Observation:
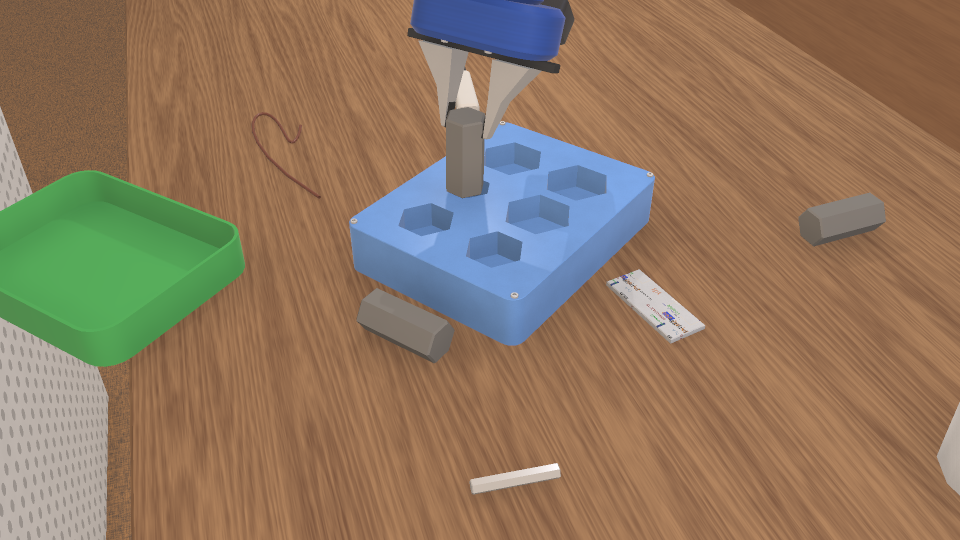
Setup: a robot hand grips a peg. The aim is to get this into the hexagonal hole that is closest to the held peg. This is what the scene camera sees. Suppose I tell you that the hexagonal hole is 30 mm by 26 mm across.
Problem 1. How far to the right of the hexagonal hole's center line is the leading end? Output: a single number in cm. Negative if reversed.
-0.48
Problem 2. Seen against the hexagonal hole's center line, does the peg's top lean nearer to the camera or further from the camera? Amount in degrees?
0°
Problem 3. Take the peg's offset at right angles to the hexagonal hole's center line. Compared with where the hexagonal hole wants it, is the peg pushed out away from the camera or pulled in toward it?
Pulled in
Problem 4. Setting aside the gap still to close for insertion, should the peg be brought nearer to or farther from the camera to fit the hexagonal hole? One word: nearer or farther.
farther
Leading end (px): (465, 188)
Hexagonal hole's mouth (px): (471, 187)
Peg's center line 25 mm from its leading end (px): (465, 159)
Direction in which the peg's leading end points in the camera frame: [-0.02, 0.79, 0.61]
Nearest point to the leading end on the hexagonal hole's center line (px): (471, 184)
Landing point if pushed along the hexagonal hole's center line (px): (465, 191)
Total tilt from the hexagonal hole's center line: 1°
